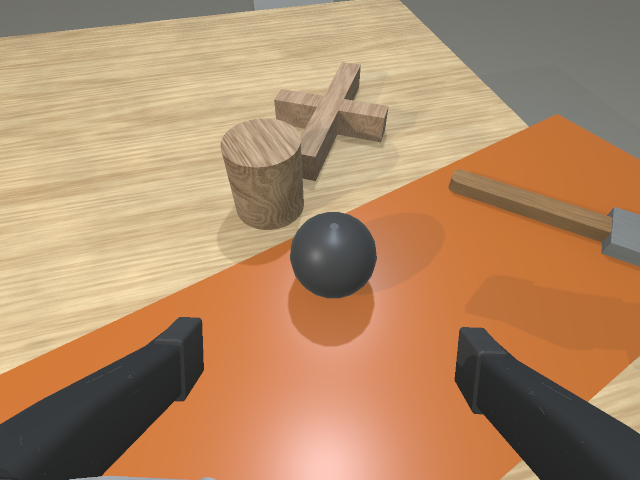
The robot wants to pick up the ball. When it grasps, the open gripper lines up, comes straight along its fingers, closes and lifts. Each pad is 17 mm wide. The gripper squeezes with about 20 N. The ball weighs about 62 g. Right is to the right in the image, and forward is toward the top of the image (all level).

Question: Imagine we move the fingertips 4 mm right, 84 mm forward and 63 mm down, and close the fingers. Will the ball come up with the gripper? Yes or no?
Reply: No

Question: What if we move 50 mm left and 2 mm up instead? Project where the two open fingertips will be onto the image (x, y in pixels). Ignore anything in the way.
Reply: (54, 342) and (307, 352)

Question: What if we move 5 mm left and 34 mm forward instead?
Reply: (206, 264) and (423, 271)
